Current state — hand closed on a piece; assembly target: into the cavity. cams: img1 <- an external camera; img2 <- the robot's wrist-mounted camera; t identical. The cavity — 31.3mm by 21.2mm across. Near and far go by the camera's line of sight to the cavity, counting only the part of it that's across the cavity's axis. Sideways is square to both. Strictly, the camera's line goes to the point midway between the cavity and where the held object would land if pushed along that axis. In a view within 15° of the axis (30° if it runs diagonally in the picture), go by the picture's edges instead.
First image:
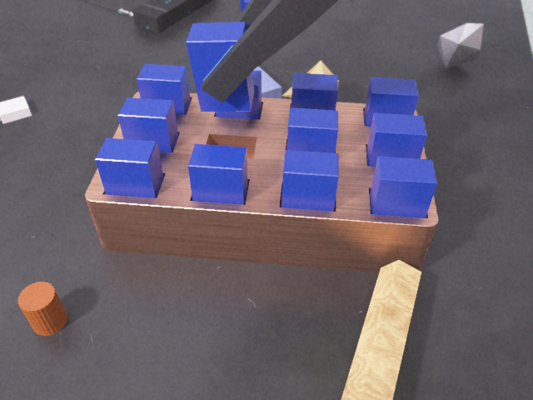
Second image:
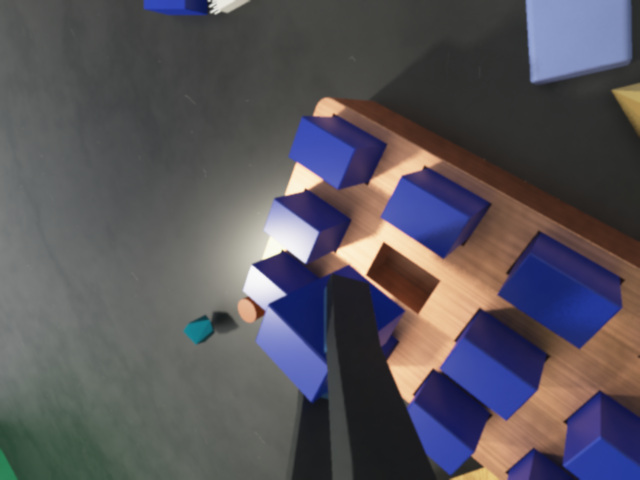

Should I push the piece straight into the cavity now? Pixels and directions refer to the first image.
Not yet. Tilt the piece's back end 5 degrees right and 3 degrees away from the camera, pivoting on its tip. Then push it straight in.
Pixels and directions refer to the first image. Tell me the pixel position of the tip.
(228, 102)
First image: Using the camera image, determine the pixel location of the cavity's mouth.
(230, 145)
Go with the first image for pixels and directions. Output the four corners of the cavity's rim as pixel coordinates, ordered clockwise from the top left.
(209, 133), (257, 137), (253, 158), (203, 154)
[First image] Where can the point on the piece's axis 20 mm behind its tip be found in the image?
(223, 72)
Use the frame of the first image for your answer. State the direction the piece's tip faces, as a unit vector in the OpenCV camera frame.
[0.08, 0.67, 0.74]
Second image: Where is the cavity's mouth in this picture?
(400, 277)
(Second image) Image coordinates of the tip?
(368, 302)
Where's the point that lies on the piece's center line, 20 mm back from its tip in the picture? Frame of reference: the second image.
(337, 322)
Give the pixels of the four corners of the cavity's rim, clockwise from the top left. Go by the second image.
(383, 241), (440, 280), (418, 314), (365, 275)
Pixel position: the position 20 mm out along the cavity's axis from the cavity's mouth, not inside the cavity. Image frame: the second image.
(381, 292)
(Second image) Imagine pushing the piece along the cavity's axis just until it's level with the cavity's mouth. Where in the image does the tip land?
(400, 277)
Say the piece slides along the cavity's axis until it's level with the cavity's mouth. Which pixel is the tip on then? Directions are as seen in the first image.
(230, 145)
